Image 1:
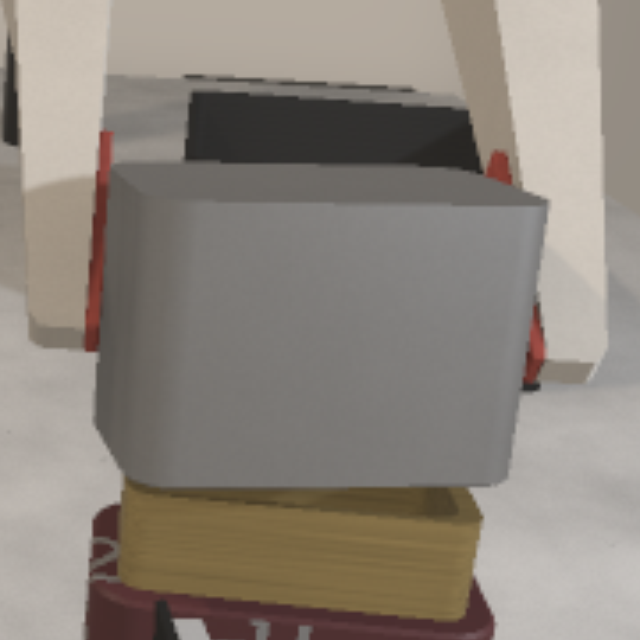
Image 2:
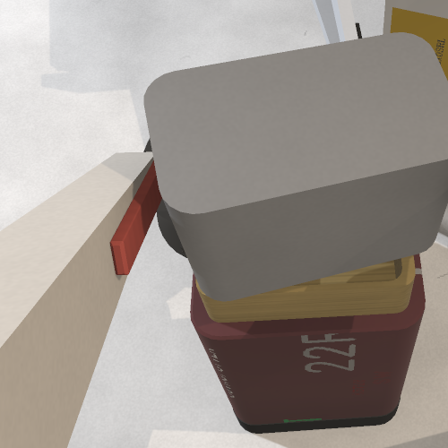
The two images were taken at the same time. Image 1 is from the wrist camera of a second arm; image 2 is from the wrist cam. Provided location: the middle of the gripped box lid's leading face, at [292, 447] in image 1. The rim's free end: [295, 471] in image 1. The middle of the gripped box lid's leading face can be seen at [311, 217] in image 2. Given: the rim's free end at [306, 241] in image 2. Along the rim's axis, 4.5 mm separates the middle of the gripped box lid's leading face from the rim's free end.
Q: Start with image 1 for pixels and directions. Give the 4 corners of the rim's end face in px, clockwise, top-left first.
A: [127, 422], [449, 451], [489, 527], [126, 492]
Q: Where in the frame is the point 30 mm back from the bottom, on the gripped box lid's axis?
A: [317, 214]
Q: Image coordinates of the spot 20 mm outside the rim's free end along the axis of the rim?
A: [314, 325]
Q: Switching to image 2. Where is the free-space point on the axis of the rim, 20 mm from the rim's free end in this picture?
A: [302, 187]
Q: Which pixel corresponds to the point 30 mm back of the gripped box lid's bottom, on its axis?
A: [308, 129]
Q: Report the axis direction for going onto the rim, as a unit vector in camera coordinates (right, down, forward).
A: [-0.06, 0.53, 0.85]
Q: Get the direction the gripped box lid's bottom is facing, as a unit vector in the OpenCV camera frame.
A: [-0.08, 0.48, 0.87]
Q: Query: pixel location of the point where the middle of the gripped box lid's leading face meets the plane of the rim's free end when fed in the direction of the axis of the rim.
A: [311, 229]
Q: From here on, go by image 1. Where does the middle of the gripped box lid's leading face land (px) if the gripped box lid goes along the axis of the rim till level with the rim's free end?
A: [288, 480]
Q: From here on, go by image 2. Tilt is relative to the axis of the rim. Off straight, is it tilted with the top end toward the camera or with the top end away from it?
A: Top toward
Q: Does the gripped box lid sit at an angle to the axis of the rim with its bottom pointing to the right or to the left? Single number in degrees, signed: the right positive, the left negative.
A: -1
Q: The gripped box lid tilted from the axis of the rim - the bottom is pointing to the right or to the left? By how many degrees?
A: left, 1°
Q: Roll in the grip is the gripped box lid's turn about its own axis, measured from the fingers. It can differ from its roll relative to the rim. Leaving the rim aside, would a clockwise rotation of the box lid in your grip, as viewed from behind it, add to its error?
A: No
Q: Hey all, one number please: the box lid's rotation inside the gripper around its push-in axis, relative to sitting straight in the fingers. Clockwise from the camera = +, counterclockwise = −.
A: -13°
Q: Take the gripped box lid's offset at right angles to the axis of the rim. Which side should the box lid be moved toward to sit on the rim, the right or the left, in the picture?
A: left
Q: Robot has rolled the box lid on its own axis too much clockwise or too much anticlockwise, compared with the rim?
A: anticlockwise
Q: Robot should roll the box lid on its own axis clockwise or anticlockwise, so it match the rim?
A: clockwise
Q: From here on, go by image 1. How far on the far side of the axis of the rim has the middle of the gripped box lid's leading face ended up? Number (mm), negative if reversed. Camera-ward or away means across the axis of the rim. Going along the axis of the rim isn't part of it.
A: -3.1
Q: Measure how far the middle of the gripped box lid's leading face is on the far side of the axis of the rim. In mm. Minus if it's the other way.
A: -3.1
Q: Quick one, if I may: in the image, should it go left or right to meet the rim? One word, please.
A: right
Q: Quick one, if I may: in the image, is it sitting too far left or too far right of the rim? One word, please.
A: left
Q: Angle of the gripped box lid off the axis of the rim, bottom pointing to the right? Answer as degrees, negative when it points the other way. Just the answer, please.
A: 1
